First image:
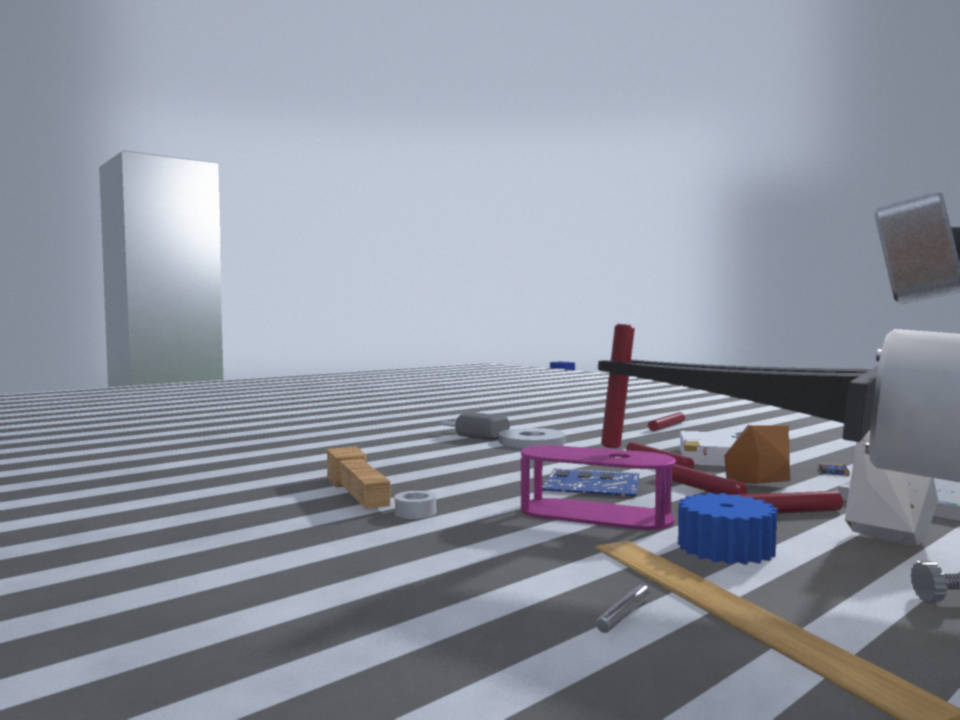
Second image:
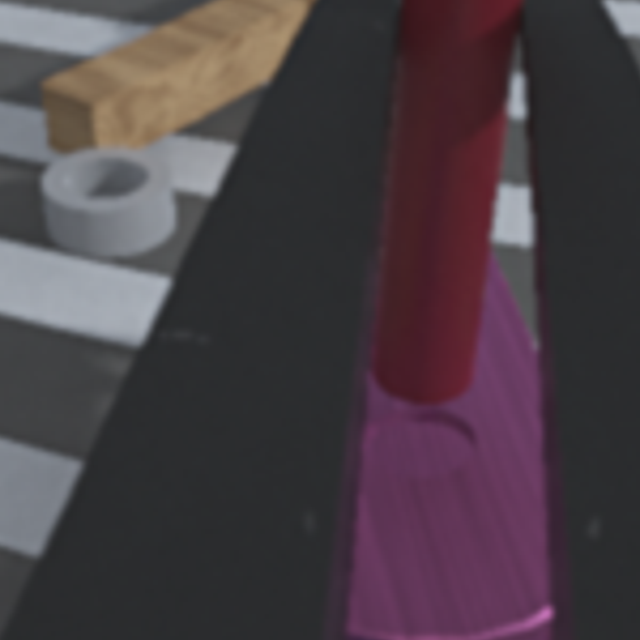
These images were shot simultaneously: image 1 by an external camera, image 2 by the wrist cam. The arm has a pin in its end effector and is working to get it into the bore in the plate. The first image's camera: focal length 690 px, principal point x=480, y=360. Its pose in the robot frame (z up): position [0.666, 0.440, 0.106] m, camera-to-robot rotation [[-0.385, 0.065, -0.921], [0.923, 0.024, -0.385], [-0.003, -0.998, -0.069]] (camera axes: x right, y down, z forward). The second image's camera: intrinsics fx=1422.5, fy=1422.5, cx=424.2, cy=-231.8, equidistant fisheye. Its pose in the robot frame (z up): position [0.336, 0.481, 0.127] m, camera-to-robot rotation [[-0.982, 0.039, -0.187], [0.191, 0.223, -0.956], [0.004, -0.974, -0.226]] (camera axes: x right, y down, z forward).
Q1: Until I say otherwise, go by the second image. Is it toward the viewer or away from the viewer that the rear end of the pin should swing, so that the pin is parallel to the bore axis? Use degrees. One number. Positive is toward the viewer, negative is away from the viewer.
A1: -5
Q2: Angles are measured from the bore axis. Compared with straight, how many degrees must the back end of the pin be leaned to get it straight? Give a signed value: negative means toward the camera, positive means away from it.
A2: +5°
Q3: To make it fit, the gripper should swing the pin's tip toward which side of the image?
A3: Right
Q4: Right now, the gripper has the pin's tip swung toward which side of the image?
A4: Left
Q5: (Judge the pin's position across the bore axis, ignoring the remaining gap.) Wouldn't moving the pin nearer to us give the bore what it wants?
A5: Yes
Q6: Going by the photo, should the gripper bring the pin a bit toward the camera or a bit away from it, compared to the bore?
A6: A bit toward the camera, 5.1 mm.
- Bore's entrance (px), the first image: x=619, y=455
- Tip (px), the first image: x=610, y=447
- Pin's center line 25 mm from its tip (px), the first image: x=616, y=399
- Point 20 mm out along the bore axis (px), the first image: x=620, y=417
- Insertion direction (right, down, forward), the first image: [0.00, 1.00, 0.07]
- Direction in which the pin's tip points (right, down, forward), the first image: [-0.11, 0.99, 0.05]
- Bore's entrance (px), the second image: x=419, y=441
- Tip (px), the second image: x=421, y=380
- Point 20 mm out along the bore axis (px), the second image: x=420, y=280
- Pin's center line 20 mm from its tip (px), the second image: x=438, y=226
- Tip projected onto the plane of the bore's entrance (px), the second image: x=421, y=410
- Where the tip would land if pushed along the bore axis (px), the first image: x=610, y=454
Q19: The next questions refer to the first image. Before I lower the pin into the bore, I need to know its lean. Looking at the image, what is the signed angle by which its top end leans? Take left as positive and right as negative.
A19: -6°
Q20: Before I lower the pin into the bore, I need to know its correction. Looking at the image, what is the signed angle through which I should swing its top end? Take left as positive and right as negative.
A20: 6°
